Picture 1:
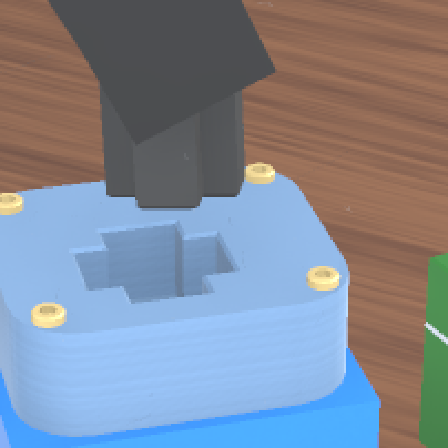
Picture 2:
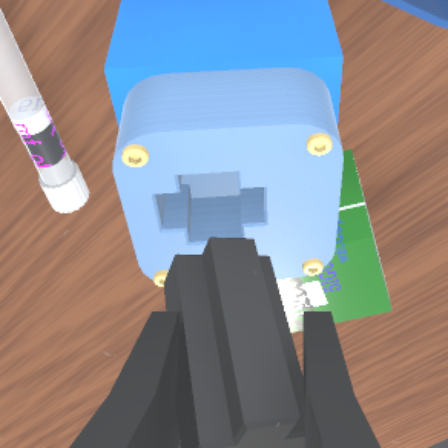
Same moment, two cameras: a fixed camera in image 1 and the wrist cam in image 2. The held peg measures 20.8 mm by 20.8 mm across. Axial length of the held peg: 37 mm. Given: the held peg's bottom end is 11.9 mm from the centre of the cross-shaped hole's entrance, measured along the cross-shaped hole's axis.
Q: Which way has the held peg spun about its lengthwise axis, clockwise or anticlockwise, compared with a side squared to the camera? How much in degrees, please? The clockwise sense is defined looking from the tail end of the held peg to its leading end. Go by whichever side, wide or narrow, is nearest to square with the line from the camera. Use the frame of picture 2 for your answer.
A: Clockwise, 23°
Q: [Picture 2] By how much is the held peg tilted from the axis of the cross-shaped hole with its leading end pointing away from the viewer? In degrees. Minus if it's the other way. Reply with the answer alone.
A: 1
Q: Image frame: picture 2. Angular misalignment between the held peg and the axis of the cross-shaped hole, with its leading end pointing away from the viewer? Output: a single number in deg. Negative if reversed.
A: 1
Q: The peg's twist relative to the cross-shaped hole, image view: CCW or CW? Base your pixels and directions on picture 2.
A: CW
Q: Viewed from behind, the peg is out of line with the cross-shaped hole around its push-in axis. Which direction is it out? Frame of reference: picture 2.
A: Clockwise
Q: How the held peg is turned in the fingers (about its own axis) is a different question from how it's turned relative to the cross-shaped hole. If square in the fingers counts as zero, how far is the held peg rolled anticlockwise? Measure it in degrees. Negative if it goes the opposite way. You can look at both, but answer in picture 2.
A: -21
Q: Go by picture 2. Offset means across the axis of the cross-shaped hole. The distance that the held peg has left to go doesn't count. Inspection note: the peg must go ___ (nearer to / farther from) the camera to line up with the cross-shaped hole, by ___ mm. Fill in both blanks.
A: Nearer to, 4 mm
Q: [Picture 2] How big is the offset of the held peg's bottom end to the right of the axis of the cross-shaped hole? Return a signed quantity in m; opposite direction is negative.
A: 0.001
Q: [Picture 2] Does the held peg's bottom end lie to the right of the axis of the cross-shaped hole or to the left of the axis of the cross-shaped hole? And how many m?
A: Right, 0.001 m
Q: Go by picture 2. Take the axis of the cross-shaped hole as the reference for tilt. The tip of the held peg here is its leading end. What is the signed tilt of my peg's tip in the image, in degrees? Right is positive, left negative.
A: -9°
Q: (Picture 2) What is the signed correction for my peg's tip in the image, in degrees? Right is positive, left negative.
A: 9°
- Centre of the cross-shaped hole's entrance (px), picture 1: (154, 260)
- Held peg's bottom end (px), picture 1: (177, 188)
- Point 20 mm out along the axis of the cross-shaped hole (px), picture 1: (151, 148)
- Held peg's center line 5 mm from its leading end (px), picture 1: (175, 158)
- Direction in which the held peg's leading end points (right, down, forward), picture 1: [0.03, 0.94, 0.35]
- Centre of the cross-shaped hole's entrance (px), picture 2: (211, 210)
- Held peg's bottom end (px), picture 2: (216, 267)
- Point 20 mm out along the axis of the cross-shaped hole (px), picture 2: (210, 291)
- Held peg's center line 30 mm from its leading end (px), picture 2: (244, 412)
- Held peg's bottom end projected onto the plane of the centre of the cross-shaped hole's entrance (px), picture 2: (217, 221)
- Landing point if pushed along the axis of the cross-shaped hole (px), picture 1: (177, 254)
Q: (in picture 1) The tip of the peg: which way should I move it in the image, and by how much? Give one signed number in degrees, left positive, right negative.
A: 2°
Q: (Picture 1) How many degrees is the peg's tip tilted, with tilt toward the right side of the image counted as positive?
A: 2°
